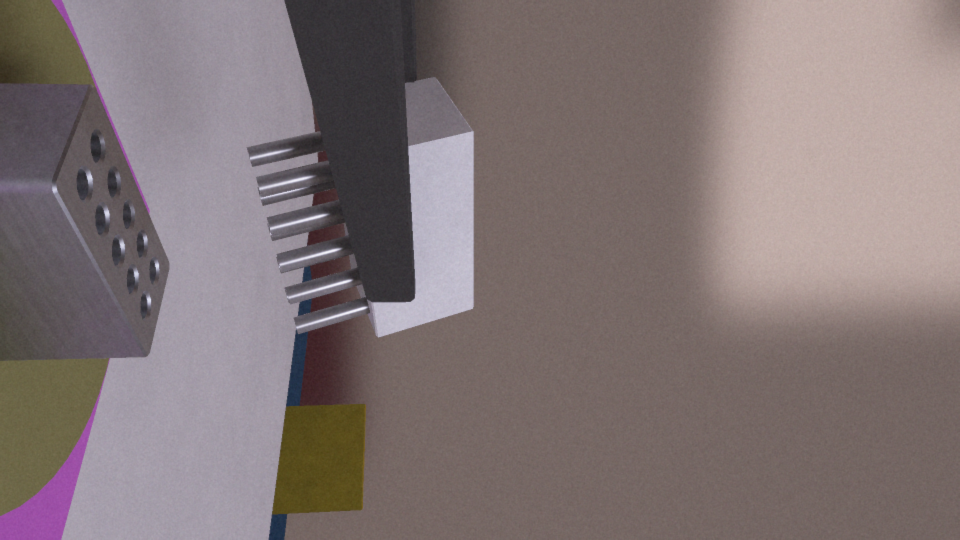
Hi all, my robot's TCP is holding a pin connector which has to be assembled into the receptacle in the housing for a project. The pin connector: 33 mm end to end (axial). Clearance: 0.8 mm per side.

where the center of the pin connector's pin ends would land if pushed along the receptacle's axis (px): [114, 249]
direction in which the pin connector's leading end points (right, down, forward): [-0.92, 0.27, -0.27]

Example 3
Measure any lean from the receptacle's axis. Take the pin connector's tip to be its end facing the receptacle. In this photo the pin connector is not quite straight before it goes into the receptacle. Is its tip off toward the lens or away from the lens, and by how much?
Toward the lens, 11°

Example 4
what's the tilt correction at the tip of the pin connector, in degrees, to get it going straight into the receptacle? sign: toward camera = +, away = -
-11°
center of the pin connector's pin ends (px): [274, 247]
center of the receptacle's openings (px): [123, 233]

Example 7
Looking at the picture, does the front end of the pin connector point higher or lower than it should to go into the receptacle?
lower

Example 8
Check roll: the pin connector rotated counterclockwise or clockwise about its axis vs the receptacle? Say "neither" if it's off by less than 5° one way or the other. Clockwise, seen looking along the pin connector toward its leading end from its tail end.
clockwise

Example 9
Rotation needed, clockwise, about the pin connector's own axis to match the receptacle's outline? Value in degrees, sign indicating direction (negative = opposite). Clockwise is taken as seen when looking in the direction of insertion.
-8
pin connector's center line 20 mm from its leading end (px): [388, 218]

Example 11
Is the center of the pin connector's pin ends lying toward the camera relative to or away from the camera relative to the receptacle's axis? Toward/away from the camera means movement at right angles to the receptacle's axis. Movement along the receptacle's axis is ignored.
toward

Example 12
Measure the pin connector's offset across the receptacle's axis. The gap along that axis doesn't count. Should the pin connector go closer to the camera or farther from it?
Farther

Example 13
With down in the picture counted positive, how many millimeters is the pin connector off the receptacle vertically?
3 mm

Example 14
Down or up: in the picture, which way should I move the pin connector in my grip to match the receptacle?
up
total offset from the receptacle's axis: 5 mm
